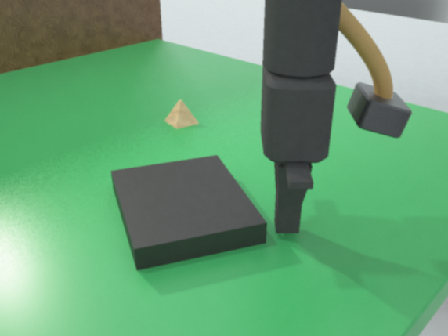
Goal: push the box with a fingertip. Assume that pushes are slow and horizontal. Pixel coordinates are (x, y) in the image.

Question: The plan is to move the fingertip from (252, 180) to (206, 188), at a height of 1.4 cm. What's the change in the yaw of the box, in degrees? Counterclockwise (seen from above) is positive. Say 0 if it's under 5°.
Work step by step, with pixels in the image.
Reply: In the image, it goes mostly left.
The center of mass is at (182, 204).
The push's line passes above the center of mass.
Pushing left, above the center of mass, turns it counterclockwise.
Answer: 6
